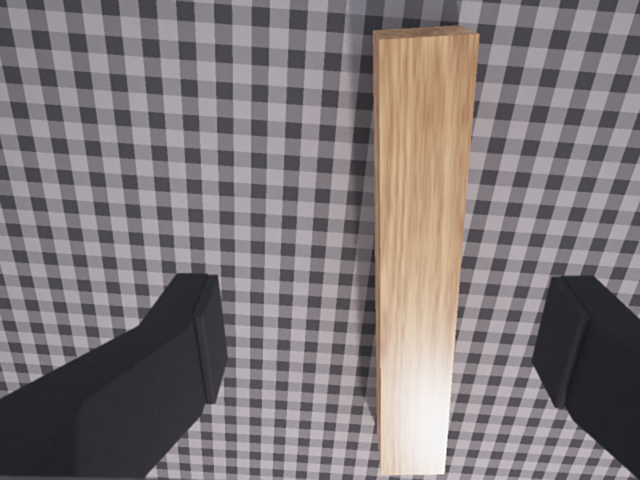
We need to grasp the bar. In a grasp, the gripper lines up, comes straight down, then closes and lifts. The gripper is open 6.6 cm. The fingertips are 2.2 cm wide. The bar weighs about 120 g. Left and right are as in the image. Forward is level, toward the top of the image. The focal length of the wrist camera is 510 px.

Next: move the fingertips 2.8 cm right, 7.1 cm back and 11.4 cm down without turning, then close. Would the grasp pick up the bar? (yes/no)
yes

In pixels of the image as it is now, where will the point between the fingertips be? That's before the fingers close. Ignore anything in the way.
[412, 297]

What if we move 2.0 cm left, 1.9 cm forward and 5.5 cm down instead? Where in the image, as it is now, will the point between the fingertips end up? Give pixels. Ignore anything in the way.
[300, 149]

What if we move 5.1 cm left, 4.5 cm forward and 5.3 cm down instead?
[178, 55]
